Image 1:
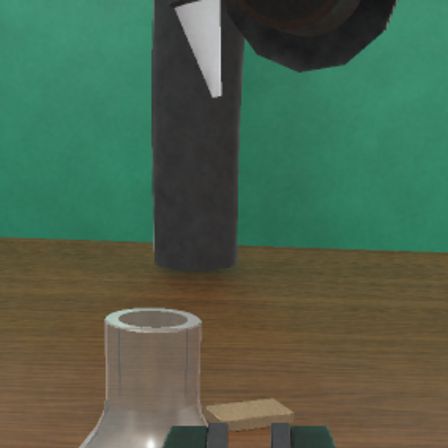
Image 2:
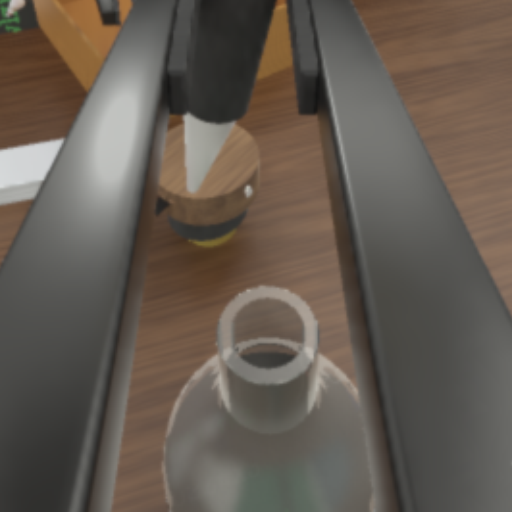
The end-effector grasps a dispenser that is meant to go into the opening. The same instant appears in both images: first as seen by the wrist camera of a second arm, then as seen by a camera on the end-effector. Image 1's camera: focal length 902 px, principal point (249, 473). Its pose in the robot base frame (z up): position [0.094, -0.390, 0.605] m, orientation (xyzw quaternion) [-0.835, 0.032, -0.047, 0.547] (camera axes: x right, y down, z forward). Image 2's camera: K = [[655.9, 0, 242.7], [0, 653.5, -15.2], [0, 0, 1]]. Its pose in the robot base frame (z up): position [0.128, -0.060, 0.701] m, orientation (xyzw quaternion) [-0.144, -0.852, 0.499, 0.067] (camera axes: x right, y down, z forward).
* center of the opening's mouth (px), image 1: (153, 318)
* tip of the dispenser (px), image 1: (217, 96)
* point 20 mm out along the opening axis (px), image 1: (153, 242)
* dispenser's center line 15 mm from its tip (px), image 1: (202, 29)
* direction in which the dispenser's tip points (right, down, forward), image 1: [0.21, 0.89, 0.41]
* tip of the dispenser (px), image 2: (192, 188)
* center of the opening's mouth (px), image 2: (267, 331)
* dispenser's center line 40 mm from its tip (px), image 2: (233, 15)
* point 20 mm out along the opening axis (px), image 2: (266, 279)
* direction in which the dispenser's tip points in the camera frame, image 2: [-0.21, 0.89, 0.41]
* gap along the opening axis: 55.0 mm
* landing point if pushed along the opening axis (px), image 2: (208, 352)
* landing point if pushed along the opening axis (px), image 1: (210, 319)
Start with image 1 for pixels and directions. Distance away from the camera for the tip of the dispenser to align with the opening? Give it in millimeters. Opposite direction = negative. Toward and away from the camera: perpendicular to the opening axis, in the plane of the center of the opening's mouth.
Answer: -0.8
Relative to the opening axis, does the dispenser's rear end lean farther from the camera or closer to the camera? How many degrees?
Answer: closer, 0.4 degrees
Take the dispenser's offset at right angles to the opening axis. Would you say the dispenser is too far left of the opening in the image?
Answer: No
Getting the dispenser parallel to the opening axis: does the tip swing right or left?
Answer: left
